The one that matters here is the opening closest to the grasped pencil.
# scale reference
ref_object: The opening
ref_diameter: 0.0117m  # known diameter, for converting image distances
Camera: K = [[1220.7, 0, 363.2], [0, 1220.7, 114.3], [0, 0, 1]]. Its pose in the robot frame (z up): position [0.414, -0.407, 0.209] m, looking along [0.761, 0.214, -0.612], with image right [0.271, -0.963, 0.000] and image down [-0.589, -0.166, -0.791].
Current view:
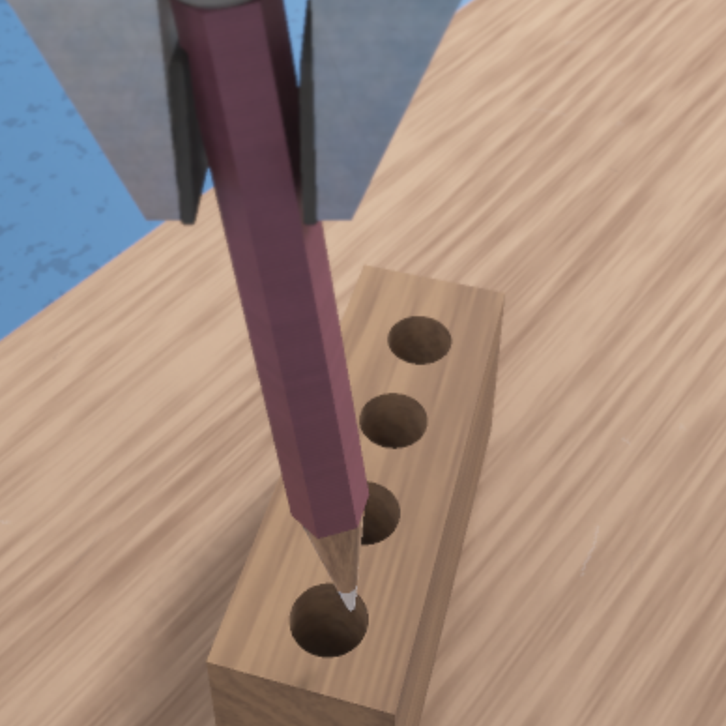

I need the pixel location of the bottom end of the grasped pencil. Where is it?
(351, 607)
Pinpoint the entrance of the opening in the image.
(328, 619)
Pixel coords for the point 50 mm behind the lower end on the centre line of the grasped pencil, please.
(302, 369)
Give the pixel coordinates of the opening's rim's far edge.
(328, 583)
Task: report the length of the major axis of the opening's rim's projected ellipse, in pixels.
80 px
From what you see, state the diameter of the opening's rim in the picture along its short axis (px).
74 px
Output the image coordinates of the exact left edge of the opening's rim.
(289, 620)
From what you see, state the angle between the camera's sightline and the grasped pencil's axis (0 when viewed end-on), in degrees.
32°
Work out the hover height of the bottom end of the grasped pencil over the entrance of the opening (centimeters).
0.6 cm
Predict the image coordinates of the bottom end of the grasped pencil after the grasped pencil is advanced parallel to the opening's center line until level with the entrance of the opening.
(351, 630)
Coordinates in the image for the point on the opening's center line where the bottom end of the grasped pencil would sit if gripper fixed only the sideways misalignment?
(328, 596)
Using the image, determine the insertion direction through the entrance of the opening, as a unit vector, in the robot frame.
[0.00, 0.00, -1.00]
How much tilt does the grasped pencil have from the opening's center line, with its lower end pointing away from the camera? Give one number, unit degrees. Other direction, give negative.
-2
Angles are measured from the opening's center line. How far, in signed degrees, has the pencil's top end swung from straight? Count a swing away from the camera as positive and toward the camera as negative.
+2°
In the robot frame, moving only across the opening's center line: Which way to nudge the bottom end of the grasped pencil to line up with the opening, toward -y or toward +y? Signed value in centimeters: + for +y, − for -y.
0.4
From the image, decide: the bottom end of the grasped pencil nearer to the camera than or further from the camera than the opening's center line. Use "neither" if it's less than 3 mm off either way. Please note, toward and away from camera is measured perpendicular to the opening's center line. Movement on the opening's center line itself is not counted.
neither
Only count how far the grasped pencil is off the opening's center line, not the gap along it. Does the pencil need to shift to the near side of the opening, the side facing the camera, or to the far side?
far
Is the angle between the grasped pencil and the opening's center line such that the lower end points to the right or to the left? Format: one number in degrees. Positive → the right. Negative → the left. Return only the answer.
6
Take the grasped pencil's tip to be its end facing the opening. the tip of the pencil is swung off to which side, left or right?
right
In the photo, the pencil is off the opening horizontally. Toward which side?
The right side
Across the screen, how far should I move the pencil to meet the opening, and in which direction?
3 mm to the left
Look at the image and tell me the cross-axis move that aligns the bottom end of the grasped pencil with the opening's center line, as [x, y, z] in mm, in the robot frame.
[0.7, 3.6, 0.0]
